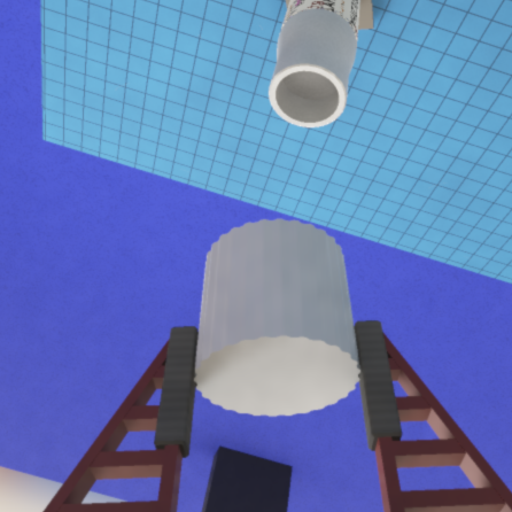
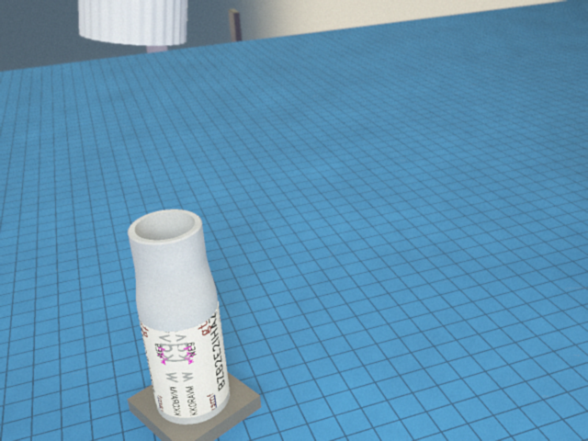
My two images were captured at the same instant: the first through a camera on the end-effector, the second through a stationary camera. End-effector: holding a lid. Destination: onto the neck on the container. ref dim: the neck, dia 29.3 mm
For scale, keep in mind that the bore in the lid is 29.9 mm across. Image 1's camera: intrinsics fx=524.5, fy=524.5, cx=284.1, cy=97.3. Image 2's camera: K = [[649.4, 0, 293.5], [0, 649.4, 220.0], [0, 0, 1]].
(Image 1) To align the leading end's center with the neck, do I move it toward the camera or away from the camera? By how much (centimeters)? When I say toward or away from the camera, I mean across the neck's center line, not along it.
Away, 0.01 cm
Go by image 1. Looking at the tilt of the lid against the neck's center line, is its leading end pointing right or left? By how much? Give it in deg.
Left, 10.2°
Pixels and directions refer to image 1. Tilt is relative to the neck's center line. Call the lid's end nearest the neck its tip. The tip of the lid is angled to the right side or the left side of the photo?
It is angled to the left side.
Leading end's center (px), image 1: (275, 264)
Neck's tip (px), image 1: (307, 97)
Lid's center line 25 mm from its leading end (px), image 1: (277, 360)
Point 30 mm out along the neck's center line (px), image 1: (296, 151)
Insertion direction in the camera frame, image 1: [0.15, -0.59, 0.80]
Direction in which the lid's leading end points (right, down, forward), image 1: [-0.03, -0.60, 0.80]
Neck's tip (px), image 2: (164, 225)
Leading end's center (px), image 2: (133, 37)
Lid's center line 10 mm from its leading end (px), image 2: (133, 7)
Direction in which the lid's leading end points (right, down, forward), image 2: [-0.10, 0.92, 0.37]
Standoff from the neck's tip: 7.39 cm
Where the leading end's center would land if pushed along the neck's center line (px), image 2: (164, 225)
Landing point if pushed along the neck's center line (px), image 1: (307, 97)
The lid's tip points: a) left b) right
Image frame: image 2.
a
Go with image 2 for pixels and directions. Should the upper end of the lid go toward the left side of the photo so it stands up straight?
Yes
